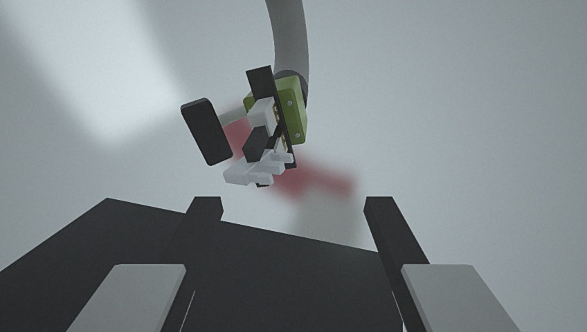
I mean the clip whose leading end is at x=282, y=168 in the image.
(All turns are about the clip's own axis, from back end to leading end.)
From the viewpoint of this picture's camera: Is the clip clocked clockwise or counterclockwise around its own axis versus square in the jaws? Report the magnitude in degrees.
4 degrees clockwise

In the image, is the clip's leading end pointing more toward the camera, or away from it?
Toward

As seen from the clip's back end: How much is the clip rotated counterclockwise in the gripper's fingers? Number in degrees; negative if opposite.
4

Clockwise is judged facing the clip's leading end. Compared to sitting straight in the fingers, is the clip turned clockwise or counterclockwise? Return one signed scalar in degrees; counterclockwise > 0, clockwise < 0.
-4
